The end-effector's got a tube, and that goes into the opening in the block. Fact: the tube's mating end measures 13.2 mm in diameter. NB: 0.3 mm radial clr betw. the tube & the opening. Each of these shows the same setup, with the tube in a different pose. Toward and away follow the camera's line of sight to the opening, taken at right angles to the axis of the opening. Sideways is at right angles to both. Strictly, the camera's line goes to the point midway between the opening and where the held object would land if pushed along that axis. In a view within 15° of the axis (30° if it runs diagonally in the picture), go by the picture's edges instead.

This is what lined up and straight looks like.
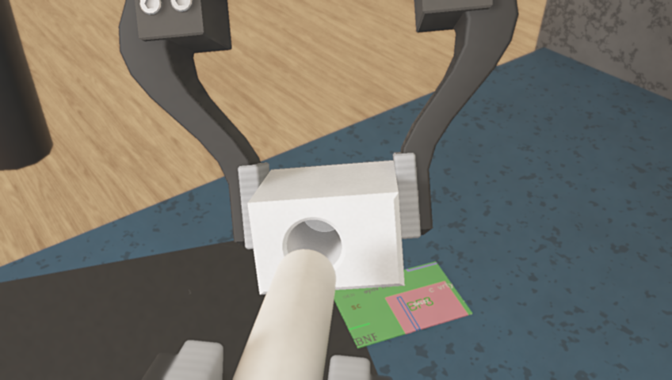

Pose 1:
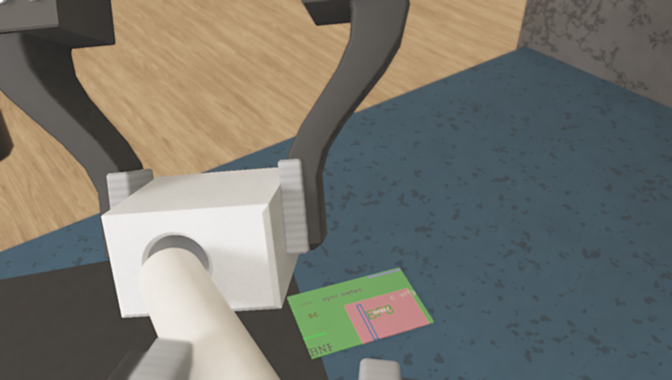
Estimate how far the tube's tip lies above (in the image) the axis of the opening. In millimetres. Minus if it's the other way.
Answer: -0.1

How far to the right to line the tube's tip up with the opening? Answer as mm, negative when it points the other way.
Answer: -0.3

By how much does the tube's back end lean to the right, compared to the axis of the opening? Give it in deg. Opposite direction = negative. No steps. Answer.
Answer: 29.8
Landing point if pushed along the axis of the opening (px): (178, 266)

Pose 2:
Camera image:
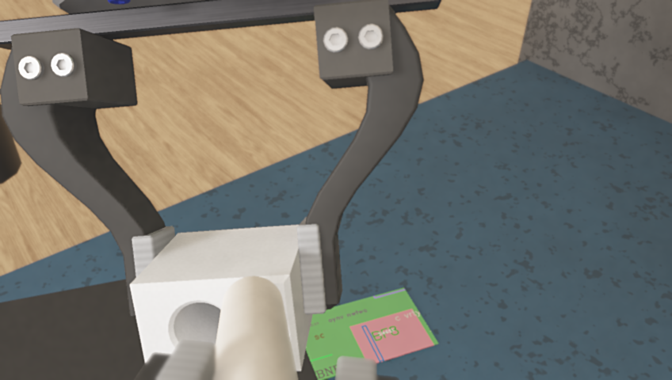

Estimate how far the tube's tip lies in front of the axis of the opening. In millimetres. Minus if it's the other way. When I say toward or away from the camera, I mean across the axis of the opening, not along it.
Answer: 13.4

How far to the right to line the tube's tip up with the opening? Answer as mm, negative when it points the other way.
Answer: -7.5

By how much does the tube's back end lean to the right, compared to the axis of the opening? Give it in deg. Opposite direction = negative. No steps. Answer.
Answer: 6.4
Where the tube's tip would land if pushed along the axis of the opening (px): (255, 298)

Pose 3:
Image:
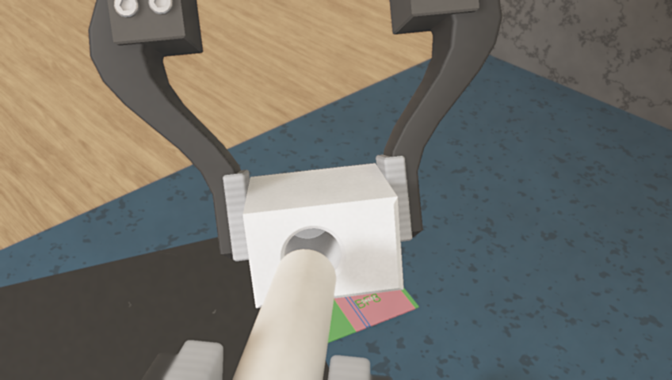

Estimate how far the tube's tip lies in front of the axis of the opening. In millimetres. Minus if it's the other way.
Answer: 1.1

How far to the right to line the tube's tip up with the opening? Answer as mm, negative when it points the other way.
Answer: 2.1

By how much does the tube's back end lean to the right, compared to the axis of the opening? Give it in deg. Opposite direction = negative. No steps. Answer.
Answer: -8.3
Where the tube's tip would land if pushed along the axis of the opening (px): (304, 253)

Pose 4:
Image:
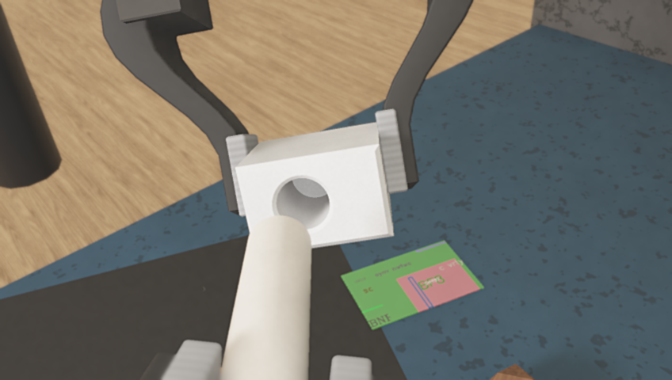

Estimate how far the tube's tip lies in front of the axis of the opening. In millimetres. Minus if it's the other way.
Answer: -0.7

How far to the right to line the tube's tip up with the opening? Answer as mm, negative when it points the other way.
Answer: 1.7

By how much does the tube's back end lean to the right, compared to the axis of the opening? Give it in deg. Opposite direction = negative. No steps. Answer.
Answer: 8.5
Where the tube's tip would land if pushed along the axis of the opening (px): (295, 205)
